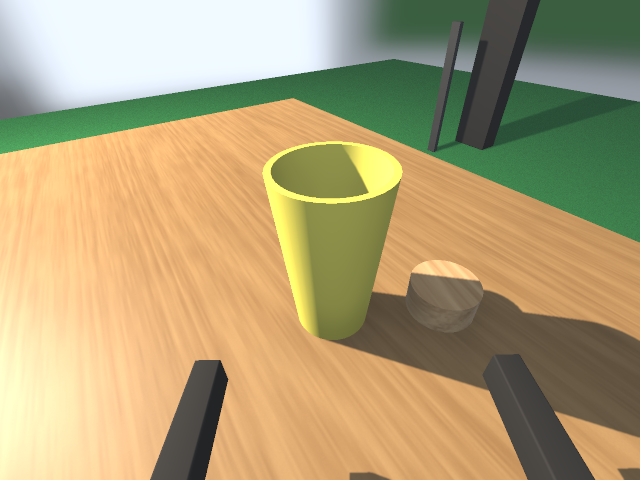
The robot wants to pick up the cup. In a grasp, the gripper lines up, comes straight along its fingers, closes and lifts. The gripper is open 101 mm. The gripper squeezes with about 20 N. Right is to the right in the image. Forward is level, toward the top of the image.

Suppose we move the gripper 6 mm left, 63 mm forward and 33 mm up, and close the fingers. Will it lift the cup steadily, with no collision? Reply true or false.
true

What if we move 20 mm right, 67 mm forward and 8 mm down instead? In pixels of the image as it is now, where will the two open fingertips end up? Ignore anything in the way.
(290, 266) and (469, 262)

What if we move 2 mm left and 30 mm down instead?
(234, 405) and (462, 401)

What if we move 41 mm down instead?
(243, 416) and (460, 413)

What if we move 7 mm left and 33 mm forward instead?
(226, 303) and (442, 299)
